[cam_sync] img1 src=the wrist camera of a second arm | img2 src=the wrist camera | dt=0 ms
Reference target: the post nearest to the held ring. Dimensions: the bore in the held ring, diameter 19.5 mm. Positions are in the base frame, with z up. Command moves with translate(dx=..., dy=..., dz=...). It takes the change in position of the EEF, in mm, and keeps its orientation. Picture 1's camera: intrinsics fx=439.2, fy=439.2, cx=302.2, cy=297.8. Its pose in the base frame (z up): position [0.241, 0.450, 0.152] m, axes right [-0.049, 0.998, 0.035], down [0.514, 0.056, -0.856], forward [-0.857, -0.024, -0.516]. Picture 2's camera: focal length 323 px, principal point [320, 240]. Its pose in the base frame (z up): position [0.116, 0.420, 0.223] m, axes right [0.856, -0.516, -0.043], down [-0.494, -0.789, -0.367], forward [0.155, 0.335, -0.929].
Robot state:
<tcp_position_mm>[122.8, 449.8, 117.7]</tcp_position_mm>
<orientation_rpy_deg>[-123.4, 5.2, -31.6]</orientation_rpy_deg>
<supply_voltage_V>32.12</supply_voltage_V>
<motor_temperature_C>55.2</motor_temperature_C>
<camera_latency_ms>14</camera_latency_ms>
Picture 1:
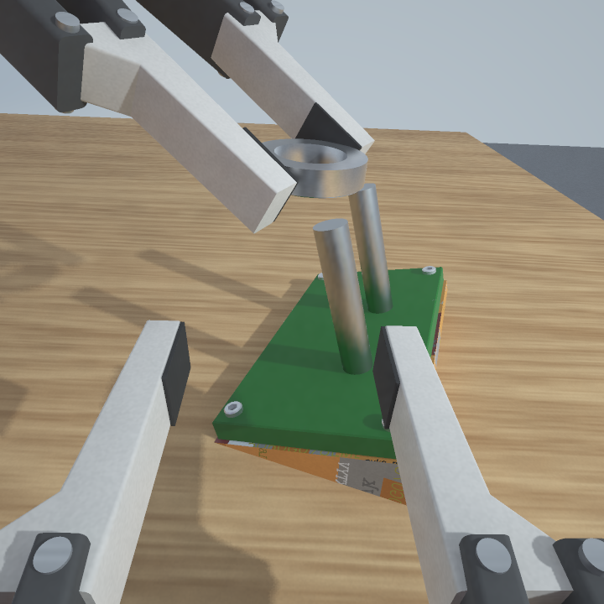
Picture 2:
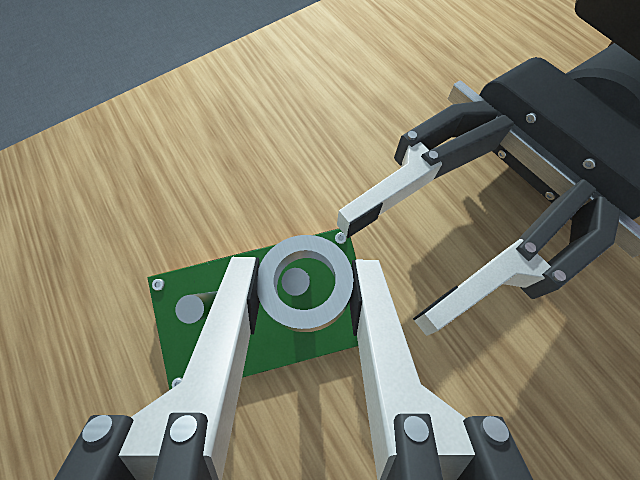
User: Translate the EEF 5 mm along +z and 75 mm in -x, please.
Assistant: translate(dx=-75.0, dy=0.0, dz=5.0)
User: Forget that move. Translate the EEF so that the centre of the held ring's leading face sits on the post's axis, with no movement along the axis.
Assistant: translate(dx=-3.2, dy=3.1, dz=0.6)
